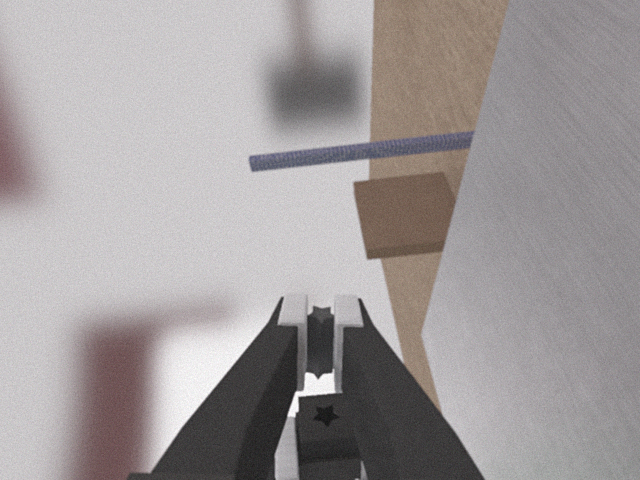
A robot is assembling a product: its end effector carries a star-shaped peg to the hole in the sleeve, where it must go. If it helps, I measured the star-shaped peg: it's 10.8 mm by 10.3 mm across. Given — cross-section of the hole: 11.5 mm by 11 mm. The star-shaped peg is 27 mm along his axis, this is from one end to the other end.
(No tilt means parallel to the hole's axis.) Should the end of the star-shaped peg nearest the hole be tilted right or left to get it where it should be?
right
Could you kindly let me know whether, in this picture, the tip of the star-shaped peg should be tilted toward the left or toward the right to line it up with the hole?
The tip should be tilted toward the right.
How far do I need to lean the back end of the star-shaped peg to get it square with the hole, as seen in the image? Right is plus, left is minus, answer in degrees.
-4°
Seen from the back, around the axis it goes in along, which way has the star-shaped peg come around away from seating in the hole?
Clockwise
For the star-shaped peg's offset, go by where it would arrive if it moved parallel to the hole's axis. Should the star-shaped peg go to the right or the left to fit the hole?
It should go to the right.
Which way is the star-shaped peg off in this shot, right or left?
It's off to the left.
